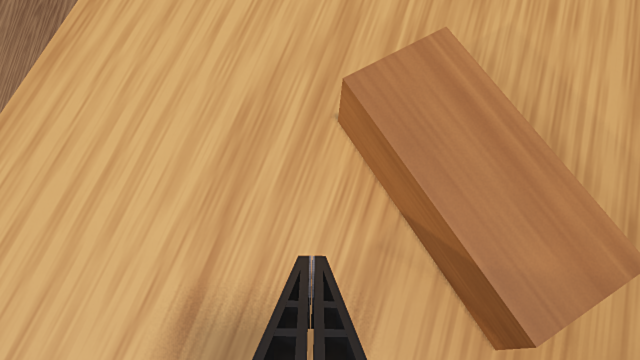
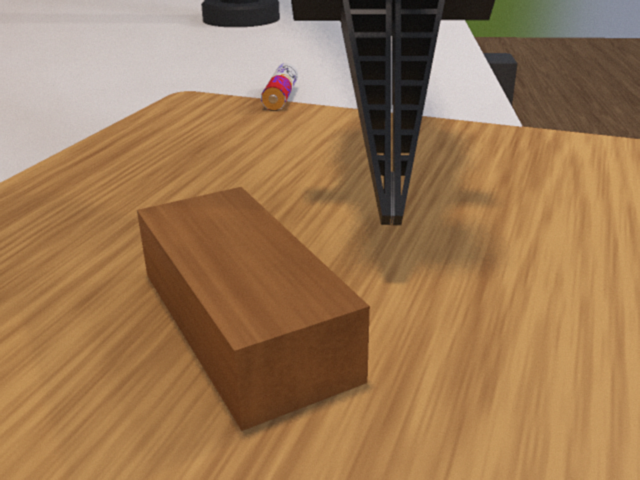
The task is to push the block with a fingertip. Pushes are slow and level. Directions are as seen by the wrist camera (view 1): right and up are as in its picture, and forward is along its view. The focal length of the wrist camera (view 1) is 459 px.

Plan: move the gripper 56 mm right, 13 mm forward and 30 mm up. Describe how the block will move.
It slides along with almost no turn.

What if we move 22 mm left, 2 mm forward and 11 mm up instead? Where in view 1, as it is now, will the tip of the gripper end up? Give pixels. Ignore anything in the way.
[242, 236]

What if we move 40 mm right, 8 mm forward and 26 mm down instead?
[431, 344]

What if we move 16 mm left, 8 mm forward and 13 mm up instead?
[264, 228]

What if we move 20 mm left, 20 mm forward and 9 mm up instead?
[255, 235]

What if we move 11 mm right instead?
[346, 270]
